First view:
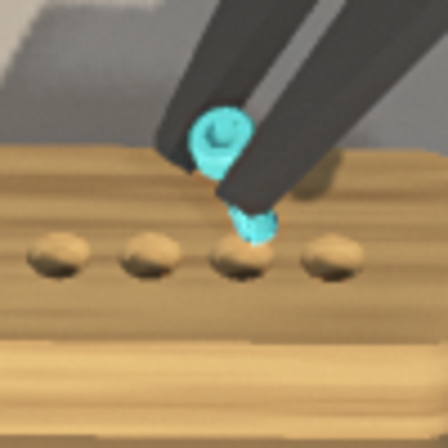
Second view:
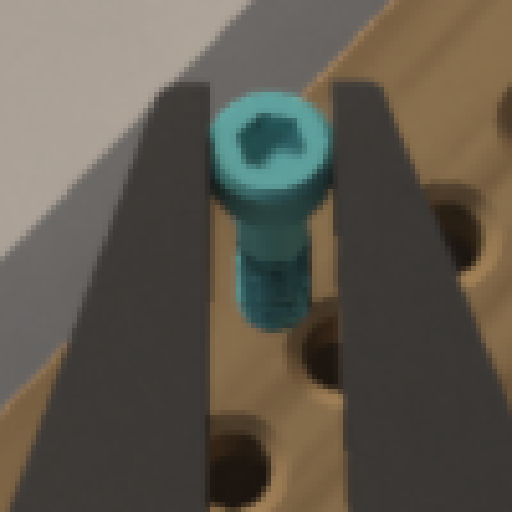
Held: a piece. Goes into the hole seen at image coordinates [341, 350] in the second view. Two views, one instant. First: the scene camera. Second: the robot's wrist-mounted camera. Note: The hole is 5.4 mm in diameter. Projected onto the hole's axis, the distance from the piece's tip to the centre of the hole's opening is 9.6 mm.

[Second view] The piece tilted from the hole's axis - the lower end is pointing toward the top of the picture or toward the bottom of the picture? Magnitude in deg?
17.5° down

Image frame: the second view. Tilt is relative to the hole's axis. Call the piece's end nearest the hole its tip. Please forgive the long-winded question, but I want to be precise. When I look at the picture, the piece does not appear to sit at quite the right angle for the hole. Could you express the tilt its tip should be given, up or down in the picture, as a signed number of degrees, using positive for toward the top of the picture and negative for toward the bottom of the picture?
+17.5°

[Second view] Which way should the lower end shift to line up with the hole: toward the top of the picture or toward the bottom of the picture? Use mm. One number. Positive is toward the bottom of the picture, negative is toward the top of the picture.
2

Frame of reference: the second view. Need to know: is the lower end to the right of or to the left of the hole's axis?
left

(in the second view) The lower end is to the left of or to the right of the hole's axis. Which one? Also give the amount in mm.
4 mm left
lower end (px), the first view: (258, 226)
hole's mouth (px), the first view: (241, 257)
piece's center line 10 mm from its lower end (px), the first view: (240, 180)
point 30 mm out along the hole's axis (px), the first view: (244, 73)
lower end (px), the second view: (274, 301)
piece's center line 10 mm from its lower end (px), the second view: (272, 224)
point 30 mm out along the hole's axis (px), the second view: (344, 259)
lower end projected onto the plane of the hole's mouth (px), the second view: (276, 328)
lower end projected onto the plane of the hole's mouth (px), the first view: (257, 284)

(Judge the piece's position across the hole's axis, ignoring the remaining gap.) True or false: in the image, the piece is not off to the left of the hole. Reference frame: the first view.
True

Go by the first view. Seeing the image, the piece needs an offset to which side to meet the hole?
The left
